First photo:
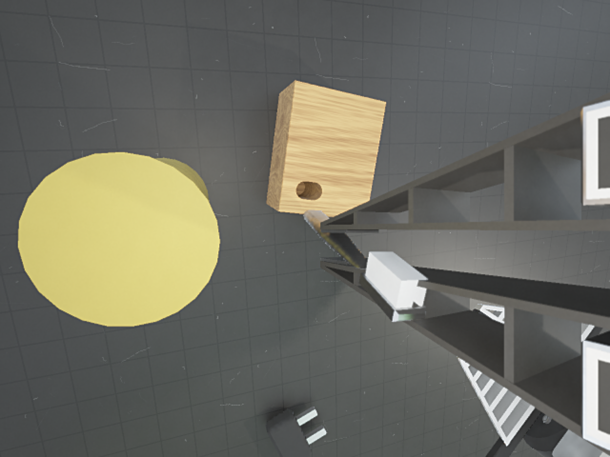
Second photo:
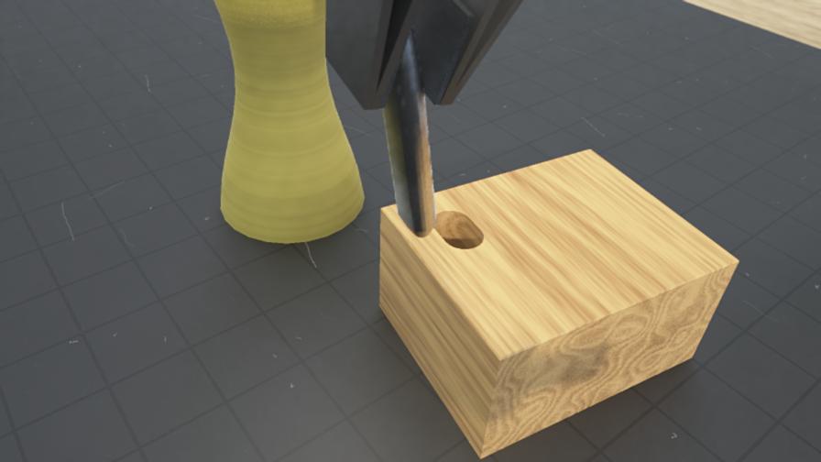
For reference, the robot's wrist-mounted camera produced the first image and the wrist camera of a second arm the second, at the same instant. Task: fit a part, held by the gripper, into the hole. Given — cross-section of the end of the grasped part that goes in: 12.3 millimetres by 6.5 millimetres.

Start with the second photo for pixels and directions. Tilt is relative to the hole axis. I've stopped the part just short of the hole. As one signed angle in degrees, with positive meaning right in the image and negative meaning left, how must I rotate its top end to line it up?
8°
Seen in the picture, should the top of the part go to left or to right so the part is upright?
right
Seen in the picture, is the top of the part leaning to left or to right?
left
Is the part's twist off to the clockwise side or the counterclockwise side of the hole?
counterclockwise
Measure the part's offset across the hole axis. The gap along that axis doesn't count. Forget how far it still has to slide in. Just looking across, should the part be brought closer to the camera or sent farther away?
farther away
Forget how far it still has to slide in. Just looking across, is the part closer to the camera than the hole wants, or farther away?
closer
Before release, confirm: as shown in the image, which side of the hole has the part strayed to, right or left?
Left
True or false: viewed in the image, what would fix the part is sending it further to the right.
True
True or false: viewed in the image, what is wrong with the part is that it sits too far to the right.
False
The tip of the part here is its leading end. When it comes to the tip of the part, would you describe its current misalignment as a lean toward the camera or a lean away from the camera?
Away
